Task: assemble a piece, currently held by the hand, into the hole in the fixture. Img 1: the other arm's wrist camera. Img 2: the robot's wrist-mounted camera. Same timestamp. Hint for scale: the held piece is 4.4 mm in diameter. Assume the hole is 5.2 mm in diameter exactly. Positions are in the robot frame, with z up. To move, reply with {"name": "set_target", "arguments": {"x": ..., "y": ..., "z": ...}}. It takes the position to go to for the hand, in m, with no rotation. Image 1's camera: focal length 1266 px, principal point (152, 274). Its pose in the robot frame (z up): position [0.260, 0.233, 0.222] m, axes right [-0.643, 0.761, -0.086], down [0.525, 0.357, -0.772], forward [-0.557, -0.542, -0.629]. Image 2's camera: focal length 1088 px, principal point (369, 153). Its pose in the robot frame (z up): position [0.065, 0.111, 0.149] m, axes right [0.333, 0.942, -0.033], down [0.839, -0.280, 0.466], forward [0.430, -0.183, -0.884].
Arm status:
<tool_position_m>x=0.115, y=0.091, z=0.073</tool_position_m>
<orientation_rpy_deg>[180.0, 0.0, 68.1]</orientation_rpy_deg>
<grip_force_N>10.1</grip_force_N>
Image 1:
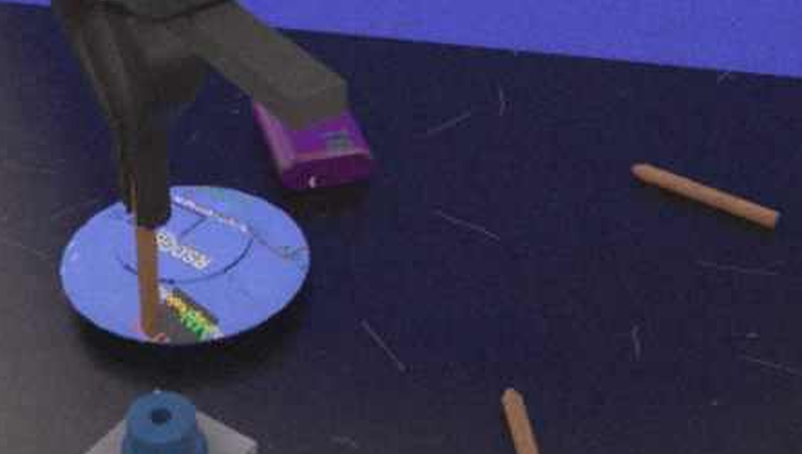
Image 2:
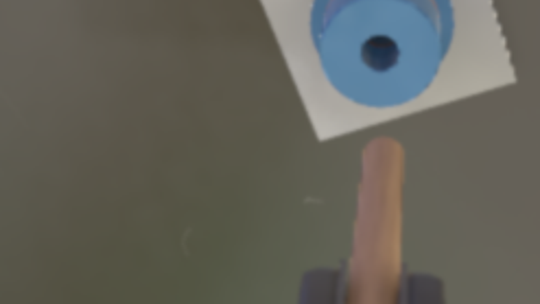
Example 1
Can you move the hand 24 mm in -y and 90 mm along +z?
{"name": "set_target", "arguments": {"x": 0.115, "y": 0.067, "z": 0.163}}
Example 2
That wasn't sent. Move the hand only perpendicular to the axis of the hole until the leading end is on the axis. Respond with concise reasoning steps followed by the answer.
Now at x=0.115, y=0.091, z=0.073
Move by x=-0.001, y=-0.001, z=0.000
x: 0.115 - 0.001 = 0.114
y: 0.091 - 0.001 = 0.090
z: 0.073 + 0.000 = 0.073
Final answer: {"name": "set_target", "arguments": {"x": 0.114, "y": 0.090, "z": 0.073}}
